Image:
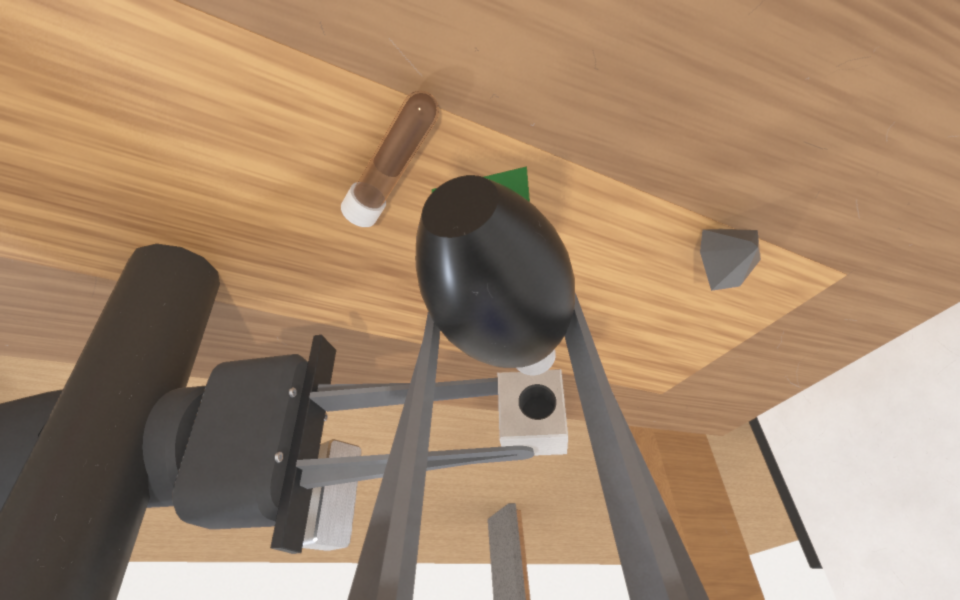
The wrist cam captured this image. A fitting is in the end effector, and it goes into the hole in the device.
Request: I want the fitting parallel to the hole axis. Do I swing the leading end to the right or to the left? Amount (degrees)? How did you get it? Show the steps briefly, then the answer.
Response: Leading end at (534, 356)
50 mm back along its center line: (497, 281)
If it were straight, that would be at (529, 273)
The difference has a component of 32.7 px to the left
At about 3.57 px/mm, that's 32.7 / 3.57 = 9.2 mm
Its tail end leans asin(9.2 / 50) = 11° that way, so its leading end points to the right
Final answer: Left, 11°

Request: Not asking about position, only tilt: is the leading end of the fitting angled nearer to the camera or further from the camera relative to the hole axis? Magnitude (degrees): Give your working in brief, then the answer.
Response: Leading end at (534, 356)
50 mm back along its center line: (497, 281)
If it were straight, that would be at (529, 273)
The difference has a component of 3.2 px nearer to the camera
At about 2.87 px/mm, that's 3.2 / 2.87 = 1.1 mm
Its tail end leans asin(1.1 / 50) = 1° that way, so its leading end points further from the camera
Final answer: Further, 1°

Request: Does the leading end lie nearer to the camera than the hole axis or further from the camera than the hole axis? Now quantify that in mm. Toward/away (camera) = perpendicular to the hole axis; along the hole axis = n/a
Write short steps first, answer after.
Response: Leading end at (534, 356), hole at (537, 401)
Gap along the axis ≈ 59.7 mm
Pushed straight in, it lands at (538, 415)
Its miss has a component of 14.1 px nearer to the camera
Scale that way ≈ 2.06 px/mm
Offset = 14.1 / 2.06 = 6.8 mm
Final answer: Nearer, 6.8 mm

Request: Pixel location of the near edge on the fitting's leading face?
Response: (535, 375)

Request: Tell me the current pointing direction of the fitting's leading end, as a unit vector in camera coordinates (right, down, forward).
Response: [0.30, 0.51, 0.81]

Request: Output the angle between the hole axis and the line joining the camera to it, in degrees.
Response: 22°

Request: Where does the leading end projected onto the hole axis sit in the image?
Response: (533, 339)
